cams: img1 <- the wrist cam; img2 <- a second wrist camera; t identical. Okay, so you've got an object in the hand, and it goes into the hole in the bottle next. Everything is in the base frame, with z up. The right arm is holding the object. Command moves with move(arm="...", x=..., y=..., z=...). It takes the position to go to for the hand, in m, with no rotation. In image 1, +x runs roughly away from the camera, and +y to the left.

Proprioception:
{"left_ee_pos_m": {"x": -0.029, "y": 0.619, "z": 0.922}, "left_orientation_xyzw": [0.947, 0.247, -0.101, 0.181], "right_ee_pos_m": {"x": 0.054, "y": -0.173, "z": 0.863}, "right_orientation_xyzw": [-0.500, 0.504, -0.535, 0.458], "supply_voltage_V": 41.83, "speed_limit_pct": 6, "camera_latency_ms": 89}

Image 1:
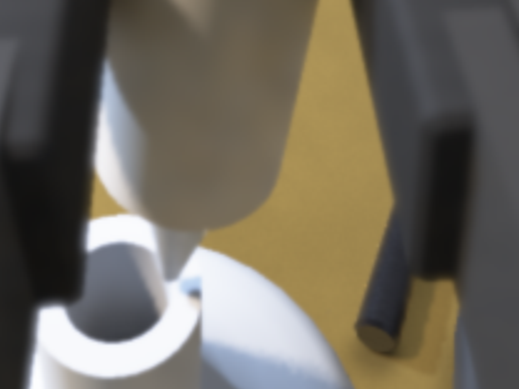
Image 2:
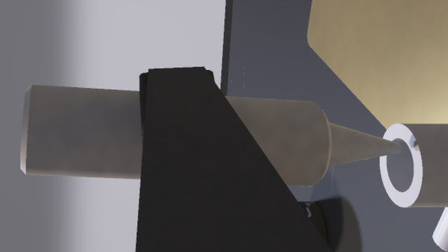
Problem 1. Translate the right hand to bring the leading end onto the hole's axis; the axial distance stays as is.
move(arm="right", x=0.054, y=-0.168, z=0.863)
